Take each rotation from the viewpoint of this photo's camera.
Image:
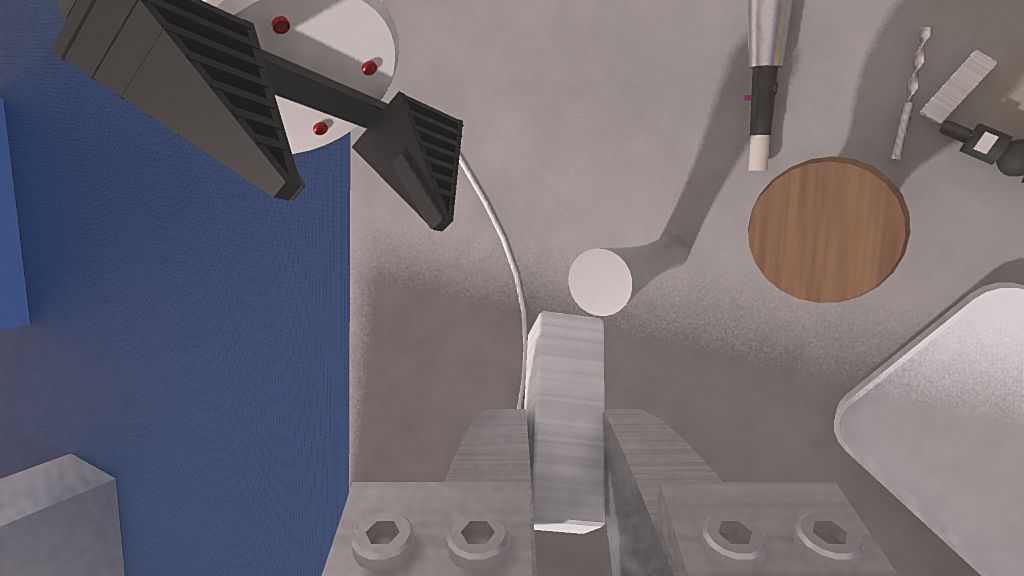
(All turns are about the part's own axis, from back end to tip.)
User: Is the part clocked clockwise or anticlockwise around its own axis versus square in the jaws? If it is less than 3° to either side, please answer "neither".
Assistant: clockwise
